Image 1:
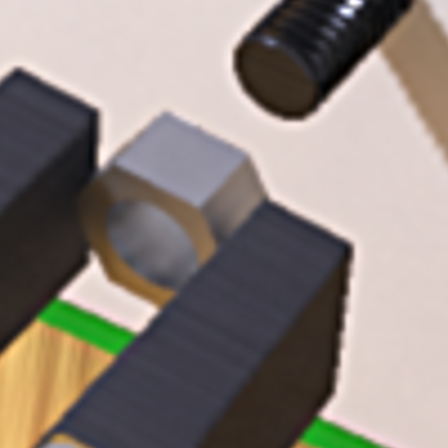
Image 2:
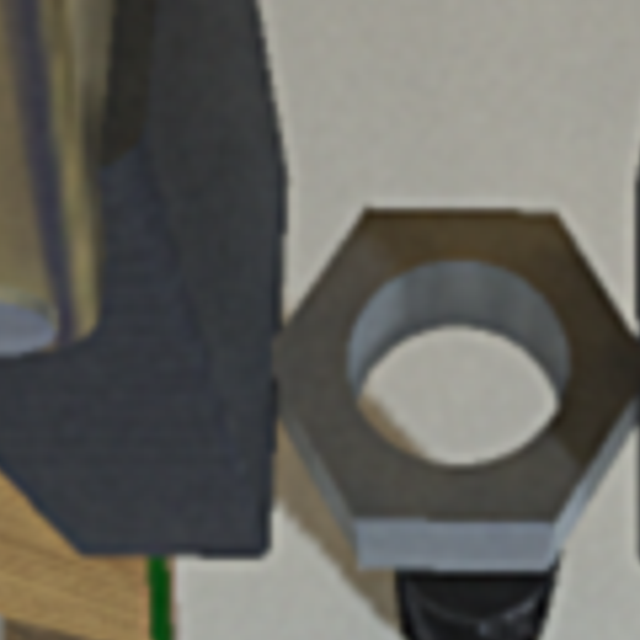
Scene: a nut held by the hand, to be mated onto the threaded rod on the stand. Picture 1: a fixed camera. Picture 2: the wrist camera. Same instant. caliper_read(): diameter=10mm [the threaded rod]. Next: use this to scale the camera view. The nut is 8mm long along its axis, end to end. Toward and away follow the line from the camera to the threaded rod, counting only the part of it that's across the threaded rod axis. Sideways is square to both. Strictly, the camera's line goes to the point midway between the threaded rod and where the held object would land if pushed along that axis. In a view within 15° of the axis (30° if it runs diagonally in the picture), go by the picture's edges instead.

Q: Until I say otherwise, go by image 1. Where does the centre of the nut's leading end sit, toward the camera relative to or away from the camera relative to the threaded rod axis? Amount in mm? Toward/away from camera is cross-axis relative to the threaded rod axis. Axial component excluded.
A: away, 1.9 mm
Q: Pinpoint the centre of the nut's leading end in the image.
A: (204, 189)
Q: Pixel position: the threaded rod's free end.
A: (273, 81)
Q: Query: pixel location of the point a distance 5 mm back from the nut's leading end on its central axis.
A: (174, 222)
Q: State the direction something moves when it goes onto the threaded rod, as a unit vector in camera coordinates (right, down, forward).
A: [0.56, -0.63, 0.54]
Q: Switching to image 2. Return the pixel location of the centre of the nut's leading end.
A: (457, 421)
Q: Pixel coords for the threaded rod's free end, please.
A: (477, 541)
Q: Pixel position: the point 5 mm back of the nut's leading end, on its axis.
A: (457, 386)
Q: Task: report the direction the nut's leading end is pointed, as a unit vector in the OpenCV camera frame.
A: [0.01, 0.18, 0.98]
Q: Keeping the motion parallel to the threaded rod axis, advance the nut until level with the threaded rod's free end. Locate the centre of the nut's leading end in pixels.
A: (456, 496)
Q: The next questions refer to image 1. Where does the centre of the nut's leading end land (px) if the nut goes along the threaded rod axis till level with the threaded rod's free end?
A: (282, 107)
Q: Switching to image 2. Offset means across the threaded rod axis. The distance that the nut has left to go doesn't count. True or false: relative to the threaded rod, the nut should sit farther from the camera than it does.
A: False
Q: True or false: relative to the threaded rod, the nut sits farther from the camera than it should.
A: True
